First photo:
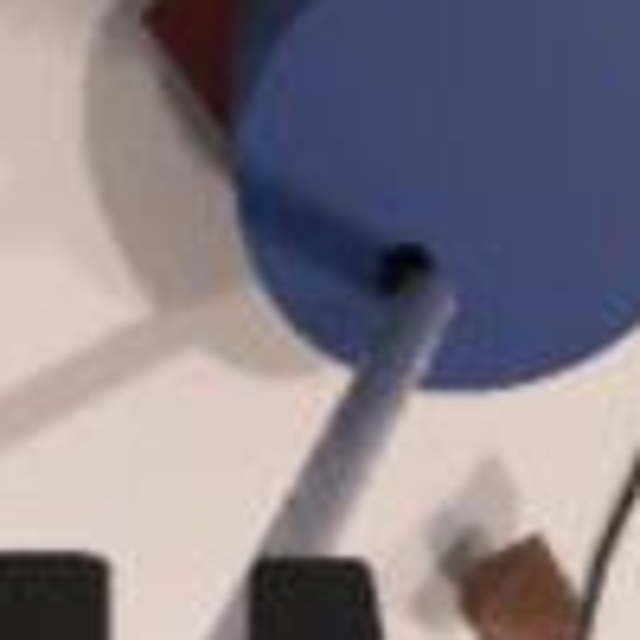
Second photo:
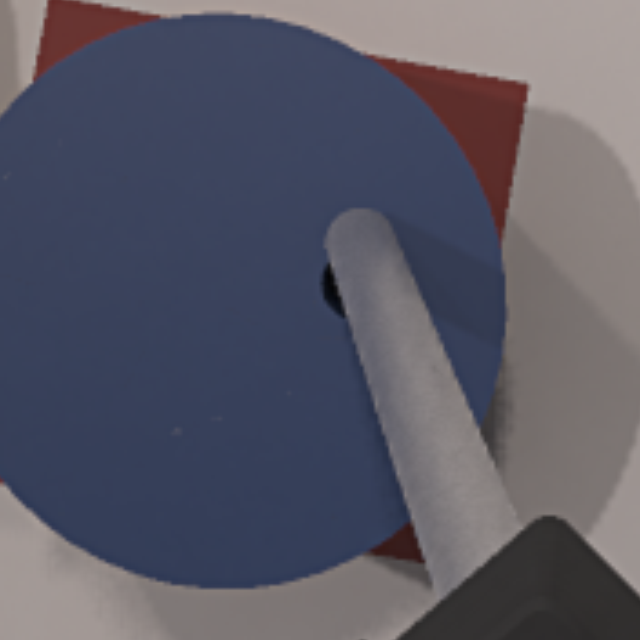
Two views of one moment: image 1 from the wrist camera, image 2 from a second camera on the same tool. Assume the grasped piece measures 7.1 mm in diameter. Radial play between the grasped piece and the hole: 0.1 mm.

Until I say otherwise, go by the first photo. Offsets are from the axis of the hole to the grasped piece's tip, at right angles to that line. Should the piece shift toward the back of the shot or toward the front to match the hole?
Toward the front
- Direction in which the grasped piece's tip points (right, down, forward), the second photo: [-0.24, -0.21, 0.95]
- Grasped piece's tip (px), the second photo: (360, 241)
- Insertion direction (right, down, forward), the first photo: [0.01, -0.68, 0.74]
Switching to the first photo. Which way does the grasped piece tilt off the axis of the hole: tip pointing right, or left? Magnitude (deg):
Right, 15°
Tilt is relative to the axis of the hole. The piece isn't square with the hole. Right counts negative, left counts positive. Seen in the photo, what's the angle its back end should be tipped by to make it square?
-15°
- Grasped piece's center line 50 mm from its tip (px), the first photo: (332, 482)
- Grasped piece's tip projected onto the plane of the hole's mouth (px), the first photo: (425, 294)
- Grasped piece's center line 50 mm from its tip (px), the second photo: (437, 450)
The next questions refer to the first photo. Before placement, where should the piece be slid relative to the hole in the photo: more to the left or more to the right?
It should be slid more to the left.
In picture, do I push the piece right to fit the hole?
No
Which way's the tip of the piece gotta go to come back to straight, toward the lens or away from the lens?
Toward
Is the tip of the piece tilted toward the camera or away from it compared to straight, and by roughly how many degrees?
Away from the camera, 11°
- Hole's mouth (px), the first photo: (404, 269)
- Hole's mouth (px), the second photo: (356, 284)
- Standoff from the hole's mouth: 1.3 mm
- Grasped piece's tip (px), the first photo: (426, 299)
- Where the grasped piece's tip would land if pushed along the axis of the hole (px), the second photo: (360, 240)
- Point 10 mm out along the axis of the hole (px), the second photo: (354, 290)
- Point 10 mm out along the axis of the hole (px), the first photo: (411, 309)
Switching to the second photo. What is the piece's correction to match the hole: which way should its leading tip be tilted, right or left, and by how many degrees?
Right, 8 degrees
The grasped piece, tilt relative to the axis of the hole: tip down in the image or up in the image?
Up
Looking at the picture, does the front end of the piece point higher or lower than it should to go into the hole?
higher
